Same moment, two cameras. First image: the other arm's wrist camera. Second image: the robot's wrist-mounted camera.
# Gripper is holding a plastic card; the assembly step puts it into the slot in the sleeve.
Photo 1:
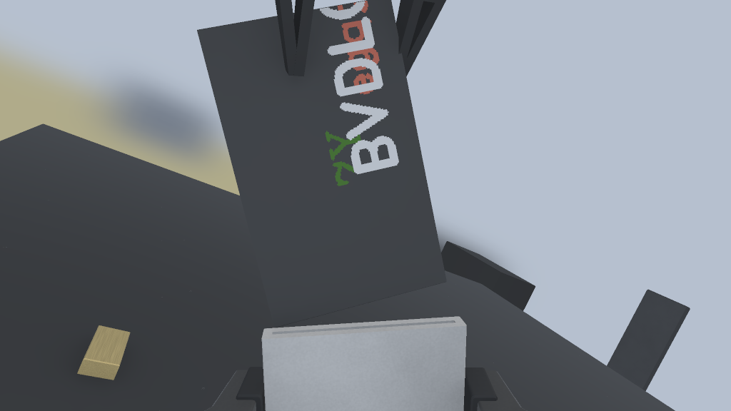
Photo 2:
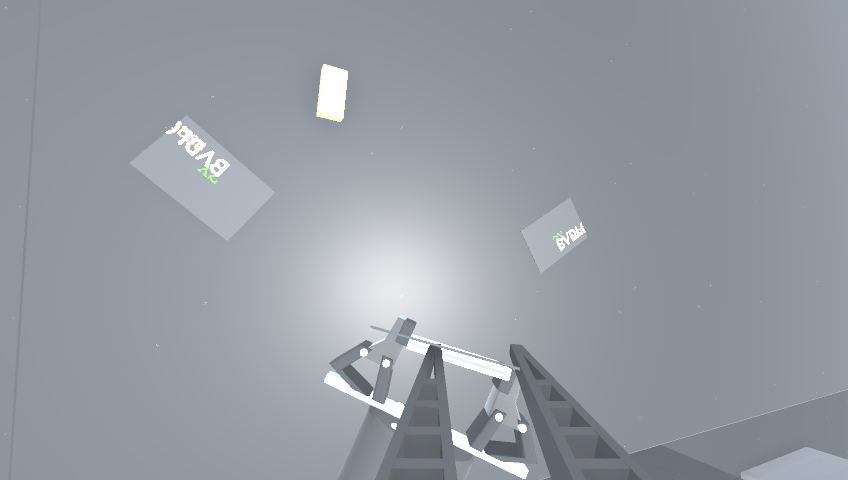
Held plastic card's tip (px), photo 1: (362, 304)
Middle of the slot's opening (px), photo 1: (365, 327)
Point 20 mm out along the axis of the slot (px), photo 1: (365, 262)
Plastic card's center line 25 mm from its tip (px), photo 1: (344, 225)
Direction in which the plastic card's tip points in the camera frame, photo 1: [0.21, 0.97, 0.14]
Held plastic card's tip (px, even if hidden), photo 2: (461, 352)
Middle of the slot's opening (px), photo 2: (458, 358)
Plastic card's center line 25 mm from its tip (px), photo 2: (457, 350)
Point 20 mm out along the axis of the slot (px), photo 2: (462, 363)
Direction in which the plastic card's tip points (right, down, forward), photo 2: [0.17, 0.29, 0.94]
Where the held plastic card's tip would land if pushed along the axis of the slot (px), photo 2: (460, 351)
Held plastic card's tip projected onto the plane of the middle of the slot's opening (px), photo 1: (362, 320)

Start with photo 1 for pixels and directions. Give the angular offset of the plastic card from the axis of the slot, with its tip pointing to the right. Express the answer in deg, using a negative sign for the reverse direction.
11.8

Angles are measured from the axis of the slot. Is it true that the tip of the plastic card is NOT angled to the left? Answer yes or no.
yes

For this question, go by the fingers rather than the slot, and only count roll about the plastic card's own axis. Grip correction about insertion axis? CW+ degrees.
-15.3°

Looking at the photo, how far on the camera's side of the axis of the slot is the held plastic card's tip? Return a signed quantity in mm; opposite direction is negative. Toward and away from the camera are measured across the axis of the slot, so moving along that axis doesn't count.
-4

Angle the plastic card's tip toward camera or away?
away

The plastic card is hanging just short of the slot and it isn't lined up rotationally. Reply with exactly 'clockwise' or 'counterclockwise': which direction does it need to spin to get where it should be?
clockwise

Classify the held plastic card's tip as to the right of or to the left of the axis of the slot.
Left

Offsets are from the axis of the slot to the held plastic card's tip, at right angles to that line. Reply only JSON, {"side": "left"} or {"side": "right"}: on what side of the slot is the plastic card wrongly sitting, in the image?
{"side": "left"}

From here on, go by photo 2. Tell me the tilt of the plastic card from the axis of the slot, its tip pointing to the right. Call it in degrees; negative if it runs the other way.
10.1

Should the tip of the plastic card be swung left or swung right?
It should be swung left.
